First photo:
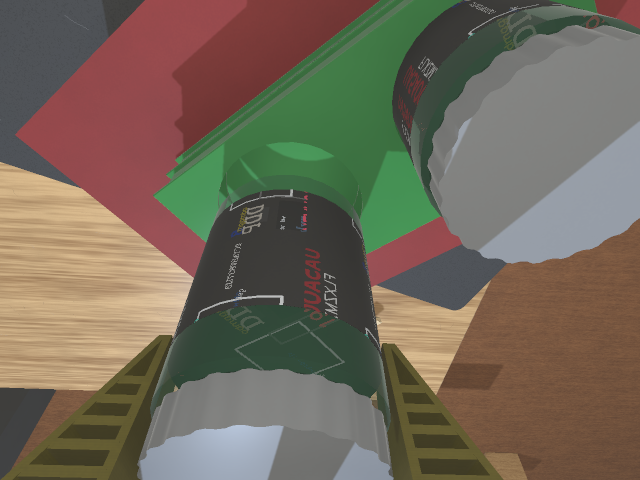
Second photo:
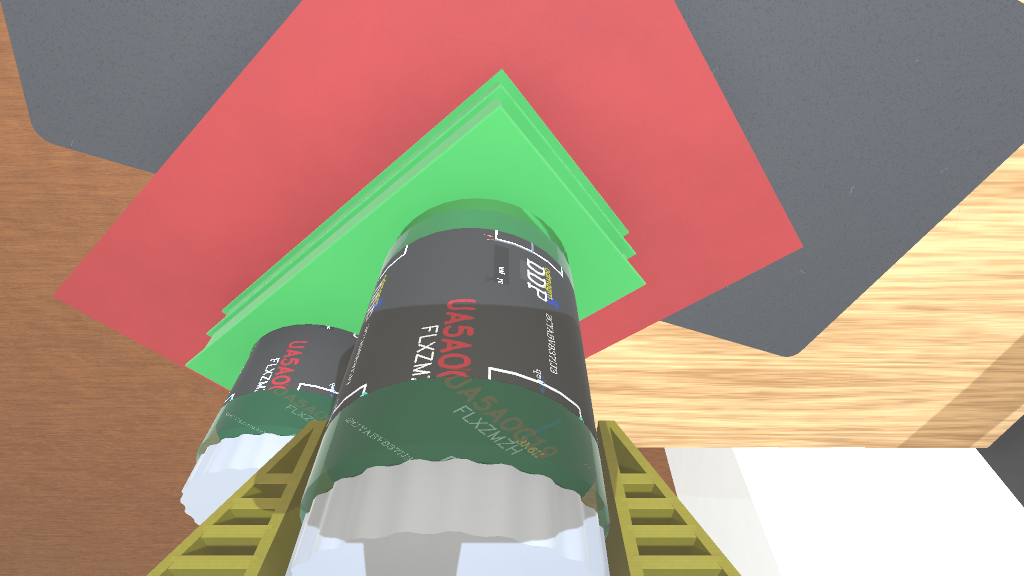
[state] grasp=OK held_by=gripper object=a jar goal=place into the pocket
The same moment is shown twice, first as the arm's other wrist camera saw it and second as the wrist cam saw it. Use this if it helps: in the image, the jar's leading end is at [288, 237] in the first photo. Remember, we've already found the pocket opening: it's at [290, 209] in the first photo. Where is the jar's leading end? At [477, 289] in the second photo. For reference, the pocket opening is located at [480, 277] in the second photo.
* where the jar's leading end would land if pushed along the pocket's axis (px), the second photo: [479, 265]
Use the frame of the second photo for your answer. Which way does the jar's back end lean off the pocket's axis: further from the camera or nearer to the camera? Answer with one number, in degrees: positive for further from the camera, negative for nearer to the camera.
-0.9
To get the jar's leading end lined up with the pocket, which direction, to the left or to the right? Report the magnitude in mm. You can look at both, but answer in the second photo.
right, 0.5 mm
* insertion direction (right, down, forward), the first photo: [0.00, -0.62, 0.79]
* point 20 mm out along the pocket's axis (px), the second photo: [477, 315]
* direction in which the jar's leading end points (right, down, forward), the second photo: [0.00, -0.63, 0.78]
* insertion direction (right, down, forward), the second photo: [0.00, -0.64, 0.77]
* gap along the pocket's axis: 13.1 mm
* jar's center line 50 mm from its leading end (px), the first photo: [280, 332]
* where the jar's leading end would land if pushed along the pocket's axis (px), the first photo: [290, 219]
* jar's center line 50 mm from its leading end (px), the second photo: [467, 412]
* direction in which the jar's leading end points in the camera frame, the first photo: [0.00, -0.63, 0.78]
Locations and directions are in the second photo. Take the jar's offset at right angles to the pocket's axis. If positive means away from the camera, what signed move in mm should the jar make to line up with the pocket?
+5.3 mm
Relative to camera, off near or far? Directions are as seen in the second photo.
Near
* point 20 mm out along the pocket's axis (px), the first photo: [288, 237]
